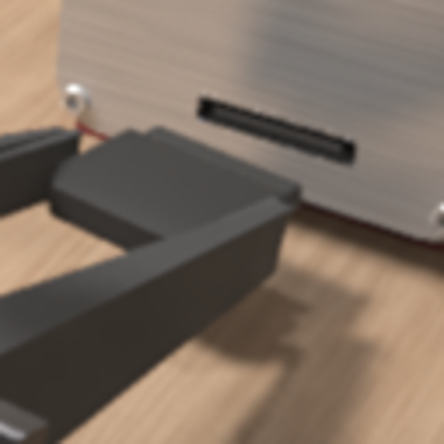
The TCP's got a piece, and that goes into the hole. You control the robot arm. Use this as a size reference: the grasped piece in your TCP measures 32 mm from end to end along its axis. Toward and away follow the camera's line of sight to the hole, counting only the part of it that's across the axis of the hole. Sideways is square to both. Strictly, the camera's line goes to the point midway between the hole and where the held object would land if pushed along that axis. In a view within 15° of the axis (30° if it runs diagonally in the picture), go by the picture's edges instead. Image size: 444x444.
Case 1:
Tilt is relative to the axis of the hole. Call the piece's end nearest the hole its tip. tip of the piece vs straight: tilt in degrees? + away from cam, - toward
-5°
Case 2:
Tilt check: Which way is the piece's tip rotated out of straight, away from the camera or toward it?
The tip is rotated 5° toward the camera.
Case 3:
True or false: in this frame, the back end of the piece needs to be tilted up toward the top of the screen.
False
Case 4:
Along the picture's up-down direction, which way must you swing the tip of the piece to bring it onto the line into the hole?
Upward
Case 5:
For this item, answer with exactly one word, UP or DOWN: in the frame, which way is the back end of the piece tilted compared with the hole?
UP
